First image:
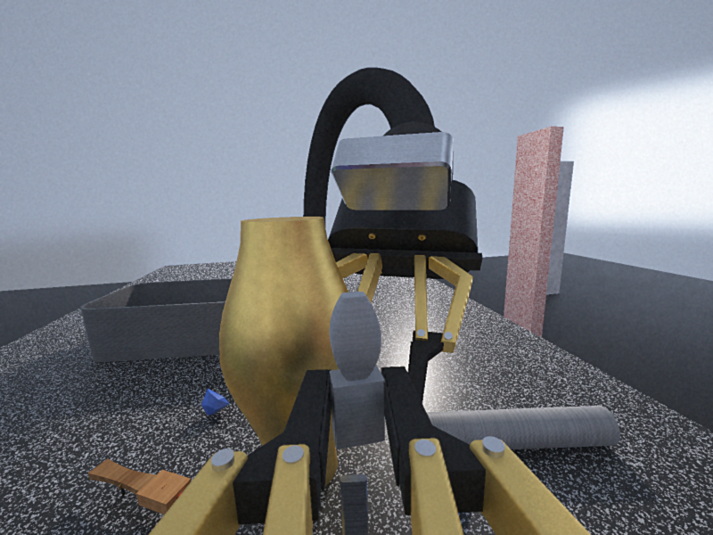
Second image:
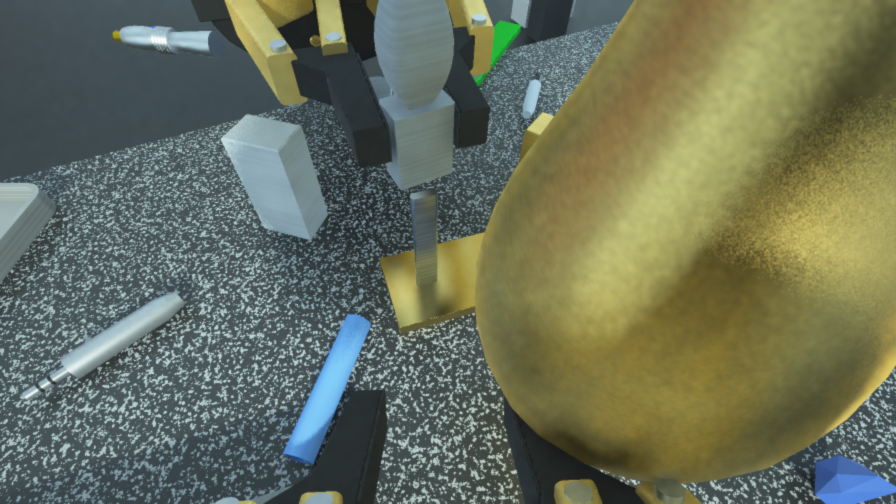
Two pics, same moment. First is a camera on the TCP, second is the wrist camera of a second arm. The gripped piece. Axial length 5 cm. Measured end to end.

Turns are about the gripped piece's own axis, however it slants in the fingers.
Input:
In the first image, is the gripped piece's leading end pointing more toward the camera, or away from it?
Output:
Away
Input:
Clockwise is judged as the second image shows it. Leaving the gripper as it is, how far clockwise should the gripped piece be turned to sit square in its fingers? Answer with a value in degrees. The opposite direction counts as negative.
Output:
10
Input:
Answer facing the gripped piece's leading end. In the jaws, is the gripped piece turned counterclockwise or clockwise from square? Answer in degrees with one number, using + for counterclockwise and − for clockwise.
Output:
-10
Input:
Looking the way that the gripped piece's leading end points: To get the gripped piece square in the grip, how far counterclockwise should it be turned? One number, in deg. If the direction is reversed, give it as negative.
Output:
-10
